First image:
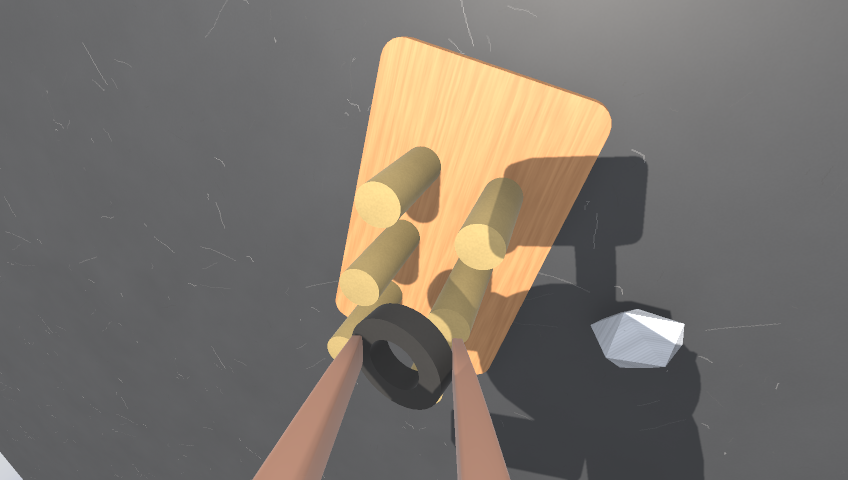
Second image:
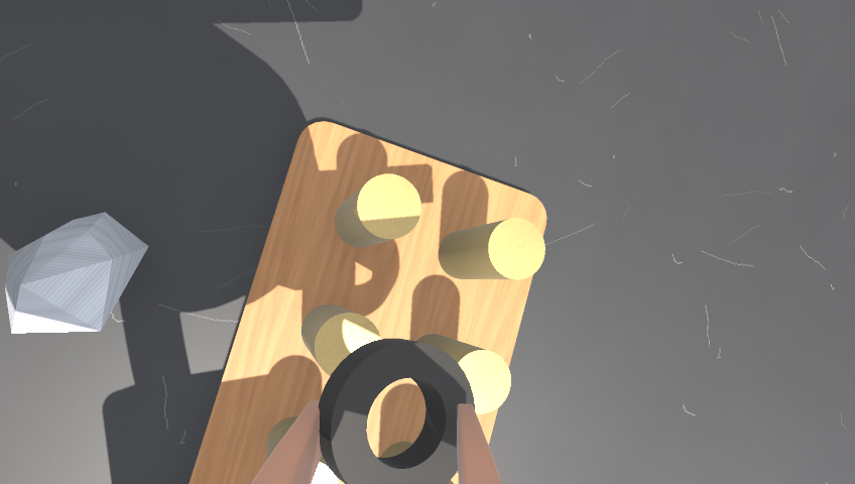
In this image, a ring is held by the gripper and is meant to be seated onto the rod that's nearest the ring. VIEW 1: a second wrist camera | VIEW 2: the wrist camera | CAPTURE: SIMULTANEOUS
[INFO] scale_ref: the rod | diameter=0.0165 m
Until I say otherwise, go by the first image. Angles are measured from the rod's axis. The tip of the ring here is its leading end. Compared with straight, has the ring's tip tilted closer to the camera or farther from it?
Closer to the camera.
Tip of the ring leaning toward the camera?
Yes
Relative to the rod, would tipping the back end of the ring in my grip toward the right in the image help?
Yes
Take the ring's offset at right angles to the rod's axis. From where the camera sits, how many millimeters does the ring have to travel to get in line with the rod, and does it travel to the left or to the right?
8.3 mm, to the right
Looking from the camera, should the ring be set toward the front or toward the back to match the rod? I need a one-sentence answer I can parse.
It should be set toward the back.
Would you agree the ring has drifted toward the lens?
Yes
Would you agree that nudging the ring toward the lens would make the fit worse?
Yes
